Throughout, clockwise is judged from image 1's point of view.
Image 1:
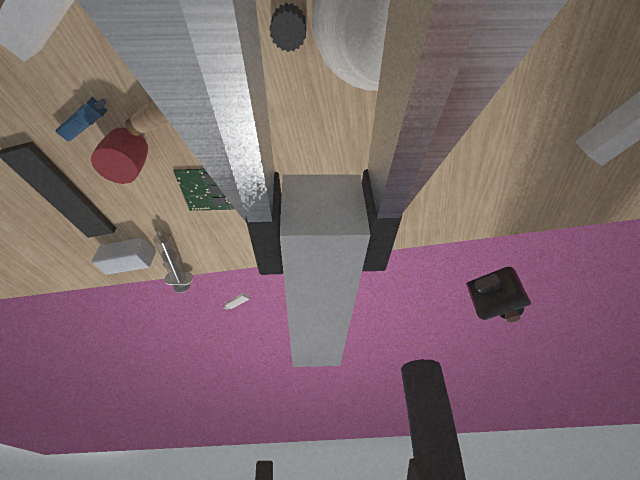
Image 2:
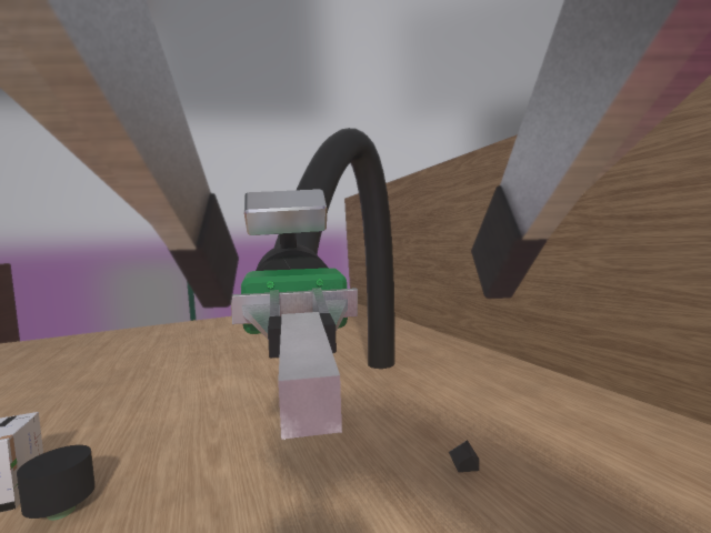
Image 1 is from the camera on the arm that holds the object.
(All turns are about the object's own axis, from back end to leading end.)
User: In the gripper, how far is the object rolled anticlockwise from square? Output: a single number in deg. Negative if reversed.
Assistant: -1
